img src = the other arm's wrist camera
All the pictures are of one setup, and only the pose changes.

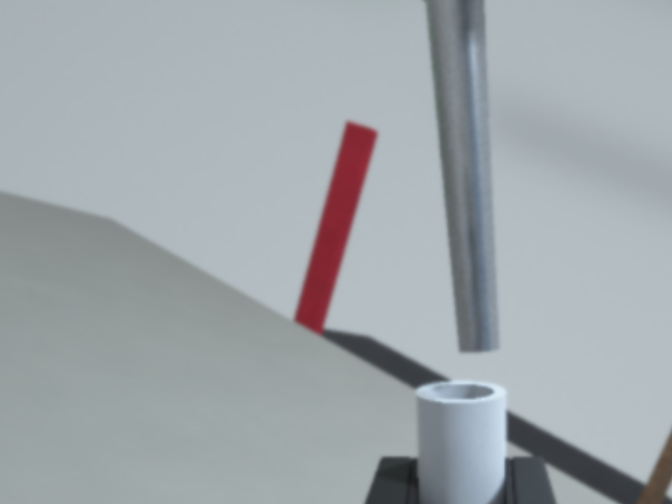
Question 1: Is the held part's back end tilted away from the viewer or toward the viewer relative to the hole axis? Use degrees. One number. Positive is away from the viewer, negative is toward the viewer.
+4
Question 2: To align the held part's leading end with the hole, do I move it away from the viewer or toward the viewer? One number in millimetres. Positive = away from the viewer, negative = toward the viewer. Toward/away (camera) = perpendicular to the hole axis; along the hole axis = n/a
-2.1
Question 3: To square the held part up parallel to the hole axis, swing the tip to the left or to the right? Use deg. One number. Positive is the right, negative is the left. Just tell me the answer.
-4
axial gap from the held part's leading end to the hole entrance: 6.2 mm

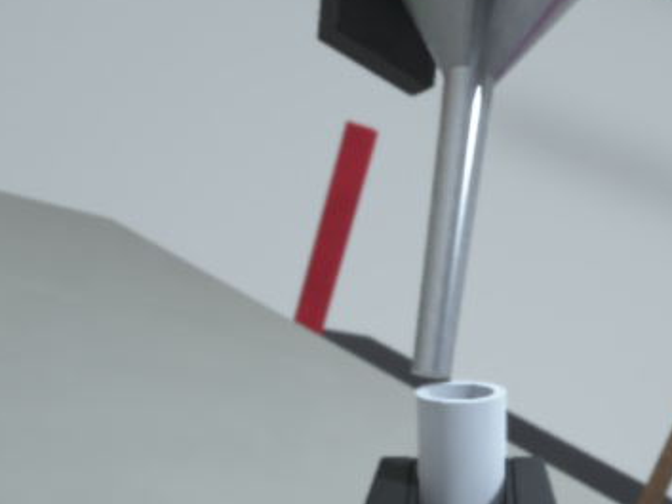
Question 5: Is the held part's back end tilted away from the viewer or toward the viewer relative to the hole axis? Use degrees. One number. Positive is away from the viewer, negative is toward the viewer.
+20
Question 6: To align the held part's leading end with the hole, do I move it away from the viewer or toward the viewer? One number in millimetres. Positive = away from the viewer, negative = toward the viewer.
-5.5
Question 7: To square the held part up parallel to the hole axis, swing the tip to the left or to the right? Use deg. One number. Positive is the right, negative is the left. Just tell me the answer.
+8
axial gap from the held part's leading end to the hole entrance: 1.5 mm

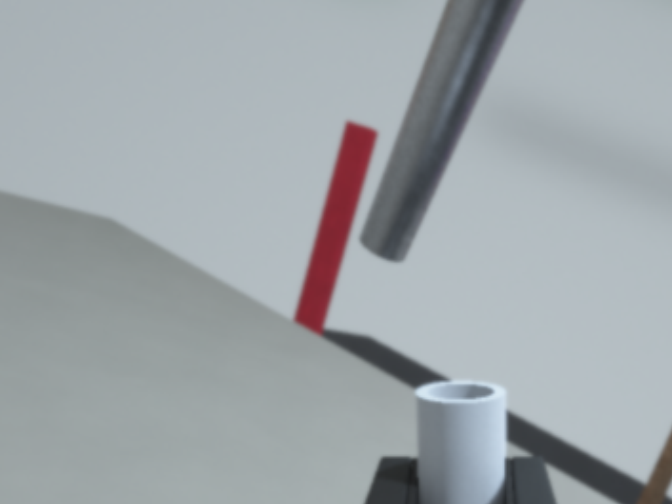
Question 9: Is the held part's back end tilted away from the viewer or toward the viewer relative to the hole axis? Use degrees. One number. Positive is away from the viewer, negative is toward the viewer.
-20
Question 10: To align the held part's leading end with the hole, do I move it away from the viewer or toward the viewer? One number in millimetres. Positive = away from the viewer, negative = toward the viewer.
+11.4
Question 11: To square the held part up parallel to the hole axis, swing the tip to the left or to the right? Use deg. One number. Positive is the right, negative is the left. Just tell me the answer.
+25
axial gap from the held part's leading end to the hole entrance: 22.6 mm

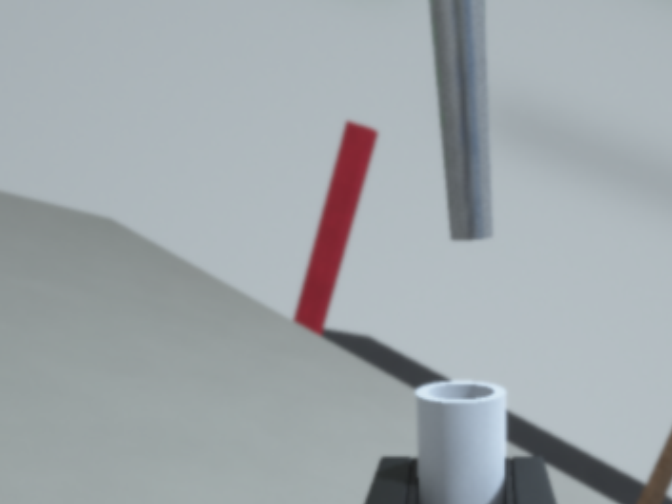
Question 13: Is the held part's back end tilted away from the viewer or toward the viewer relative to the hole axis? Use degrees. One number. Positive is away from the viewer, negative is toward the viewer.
-4
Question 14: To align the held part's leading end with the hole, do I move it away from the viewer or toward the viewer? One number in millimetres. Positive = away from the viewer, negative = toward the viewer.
-4.5
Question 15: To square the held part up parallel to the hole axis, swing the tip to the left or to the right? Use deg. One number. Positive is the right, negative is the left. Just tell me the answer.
-4
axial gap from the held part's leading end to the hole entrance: 23.1 mm

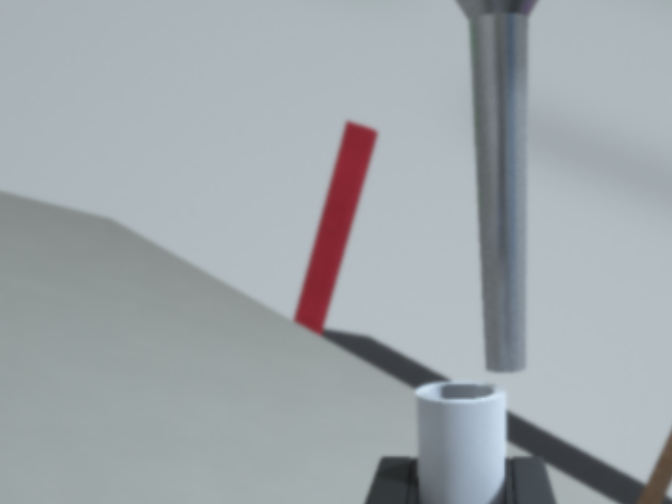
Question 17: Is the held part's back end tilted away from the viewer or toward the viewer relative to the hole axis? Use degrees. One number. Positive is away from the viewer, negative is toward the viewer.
-1
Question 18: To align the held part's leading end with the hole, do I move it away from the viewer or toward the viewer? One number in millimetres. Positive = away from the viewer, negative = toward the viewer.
-3.4
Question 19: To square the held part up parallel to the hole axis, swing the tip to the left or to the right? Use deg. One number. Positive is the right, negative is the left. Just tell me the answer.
-2
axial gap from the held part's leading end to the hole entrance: 3.1 mm

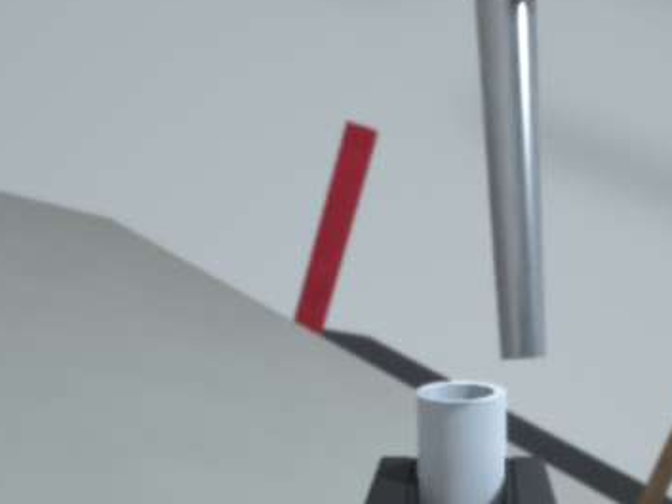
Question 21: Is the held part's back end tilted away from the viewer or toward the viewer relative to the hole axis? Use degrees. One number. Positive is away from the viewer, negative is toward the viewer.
+12
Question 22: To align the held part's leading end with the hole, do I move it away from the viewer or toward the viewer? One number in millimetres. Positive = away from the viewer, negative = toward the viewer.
+9.5
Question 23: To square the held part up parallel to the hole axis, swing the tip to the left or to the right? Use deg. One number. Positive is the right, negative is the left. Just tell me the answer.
-4
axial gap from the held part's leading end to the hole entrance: 7.2 mm

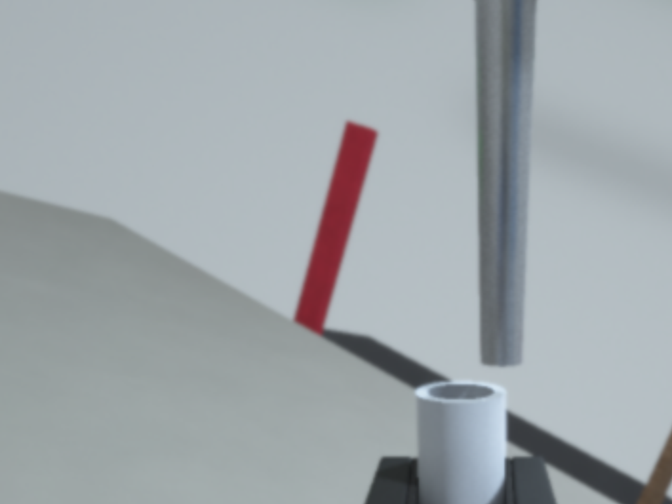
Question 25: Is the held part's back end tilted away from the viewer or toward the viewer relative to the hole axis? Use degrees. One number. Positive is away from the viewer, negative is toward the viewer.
0
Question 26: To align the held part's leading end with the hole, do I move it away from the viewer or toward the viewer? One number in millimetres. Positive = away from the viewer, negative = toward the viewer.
+0.2
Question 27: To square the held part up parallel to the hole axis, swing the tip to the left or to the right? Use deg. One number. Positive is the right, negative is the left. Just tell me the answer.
0
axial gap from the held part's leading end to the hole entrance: 4.7 mm

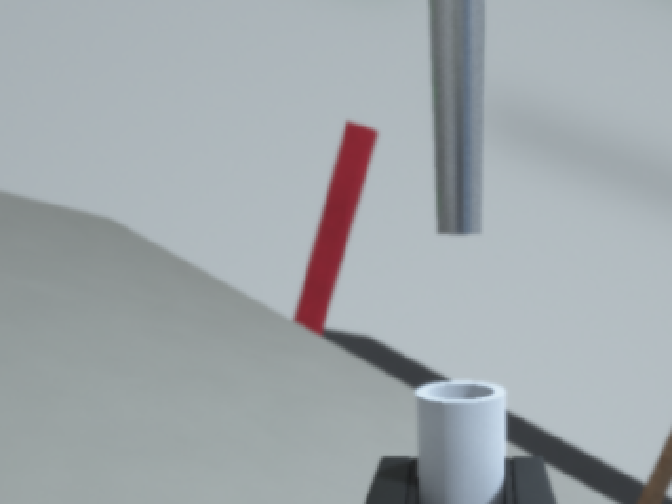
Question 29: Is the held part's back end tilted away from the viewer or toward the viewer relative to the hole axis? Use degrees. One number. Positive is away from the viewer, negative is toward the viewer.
0
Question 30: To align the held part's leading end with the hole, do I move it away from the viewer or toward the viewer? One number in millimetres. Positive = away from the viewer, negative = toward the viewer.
0.0
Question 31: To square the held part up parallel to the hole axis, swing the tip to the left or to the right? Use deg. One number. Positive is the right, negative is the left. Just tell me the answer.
0
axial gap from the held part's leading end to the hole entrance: 23.9 mm
